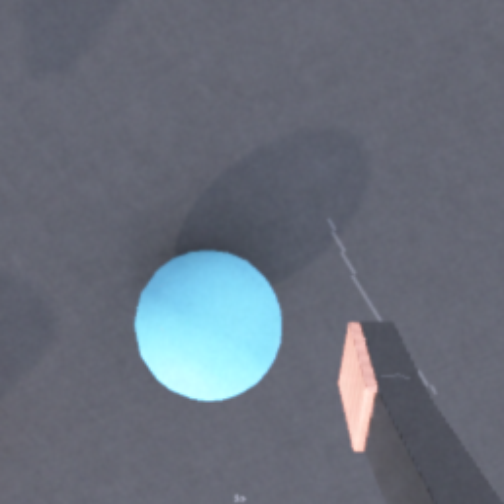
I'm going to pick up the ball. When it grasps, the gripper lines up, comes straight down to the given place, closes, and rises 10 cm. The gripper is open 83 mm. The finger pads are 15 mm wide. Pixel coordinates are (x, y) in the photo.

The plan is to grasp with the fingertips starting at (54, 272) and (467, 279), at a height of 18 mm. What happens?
A finger catches its edge, and pushes it aside.
